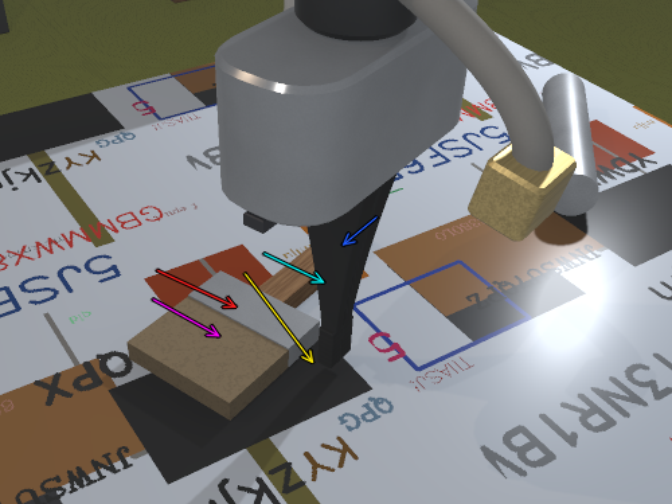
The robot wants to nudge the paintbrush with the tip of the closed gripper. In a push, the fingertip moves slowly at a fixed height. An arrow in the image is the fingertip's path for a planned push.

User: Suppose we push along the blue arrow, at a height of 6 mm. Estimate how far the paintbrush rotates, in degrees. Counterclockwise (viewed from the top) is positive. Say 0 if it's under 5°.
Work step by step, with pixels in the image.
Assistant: The push goes from (376, 217) to (343, 244).
In the image, it goes mostly left.
The center of mass is at (254, 316).
The push's line passes through the center of mass.
Pushing left, through the center of mass, slides it with almost no turn.
Answer: 0
